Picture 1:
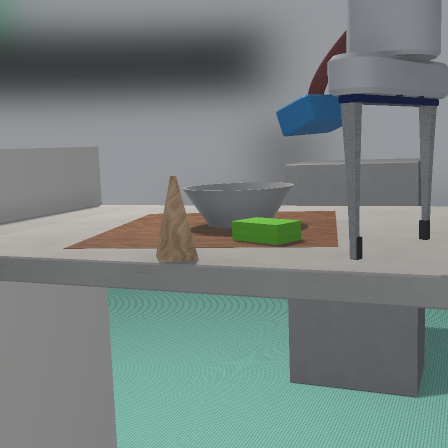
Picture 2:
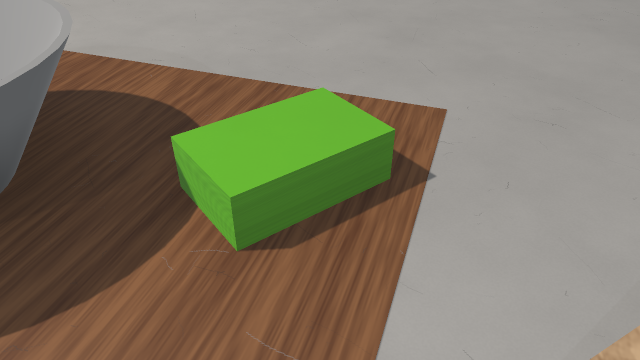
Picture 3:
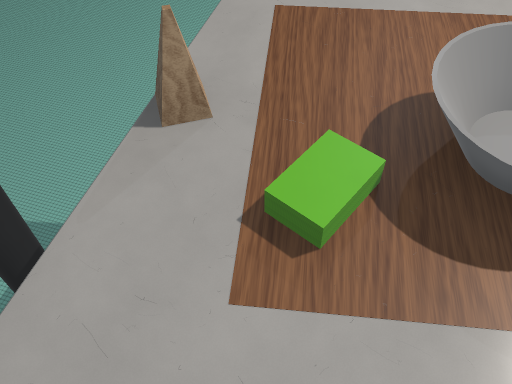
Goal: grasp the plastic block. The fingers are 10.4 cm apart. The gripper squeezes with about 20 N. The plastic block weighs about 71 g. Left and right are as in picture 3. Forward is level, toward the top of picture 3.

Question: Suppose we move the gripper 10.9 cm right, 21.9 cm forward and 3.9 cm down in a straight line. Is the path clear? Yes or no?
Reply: No
